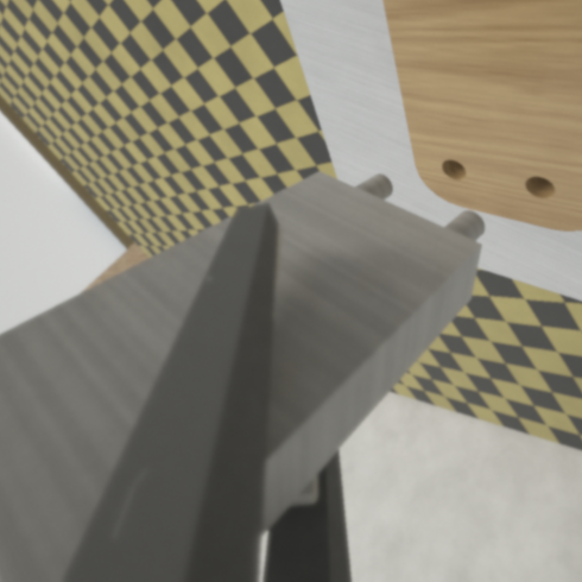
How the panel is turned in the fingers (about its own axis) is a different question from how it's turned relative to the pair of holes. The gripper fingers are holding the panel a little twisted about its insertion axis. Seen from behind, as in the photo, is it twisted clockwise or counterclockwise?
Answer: Clockwise
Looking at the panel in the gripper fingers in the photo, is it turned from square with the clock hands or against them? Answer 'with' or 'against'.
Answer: with
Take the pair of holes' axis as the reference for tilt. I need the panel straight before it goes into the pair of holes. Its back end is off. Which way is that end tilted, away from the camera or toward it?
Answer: Toward the camera.
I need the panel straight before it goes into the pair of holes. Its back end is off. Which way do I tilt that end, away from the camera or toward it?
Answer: Away from the camera.
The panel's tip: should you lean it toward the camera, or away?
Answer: toward
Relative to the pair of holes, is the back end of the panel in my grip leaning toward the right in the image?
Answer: No
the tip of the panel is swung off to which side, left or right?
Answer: right
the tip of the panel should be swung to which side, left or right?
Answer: left
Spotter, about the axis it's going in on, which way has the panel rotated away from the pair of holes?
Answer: Clockwise
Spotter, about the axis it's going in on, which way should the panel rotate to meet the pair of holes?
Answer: Counterclockwise
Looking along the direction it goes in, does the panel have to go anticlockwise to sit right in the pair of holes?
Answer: Yes
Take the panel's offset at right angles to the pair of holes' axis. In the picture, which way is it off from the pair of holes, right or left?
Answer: left
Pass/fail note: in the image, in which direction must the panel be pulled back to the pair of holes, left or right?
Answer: Right
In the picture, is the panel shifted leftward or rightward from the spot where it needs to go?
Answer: It's shifted leftward.
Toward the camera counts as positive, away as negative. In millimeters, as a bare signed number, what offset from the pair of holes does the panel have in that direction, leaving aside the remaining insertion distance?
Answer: 8.9
